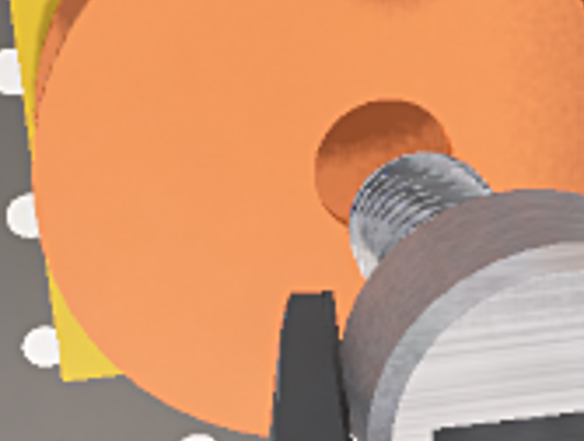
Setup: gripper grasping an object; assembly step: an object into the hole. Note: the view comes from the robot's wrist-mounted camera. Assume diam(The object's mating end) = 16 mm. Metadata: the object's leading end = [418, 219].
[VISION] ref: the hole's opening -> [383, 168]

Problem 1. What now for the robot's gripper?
It's lined up and straight, so push it straight in.
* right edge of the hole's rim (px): [453, 168]
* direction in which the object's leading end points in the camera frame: [0.00, -0.40, 0.92]
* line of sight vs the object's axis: 22°
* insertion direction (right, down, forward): [0.00, -0.40, 0.92]
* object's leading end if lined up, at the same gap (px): [420, 220]
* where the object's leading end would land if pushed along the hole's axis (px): [381, 166]
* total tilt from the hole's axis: 0°
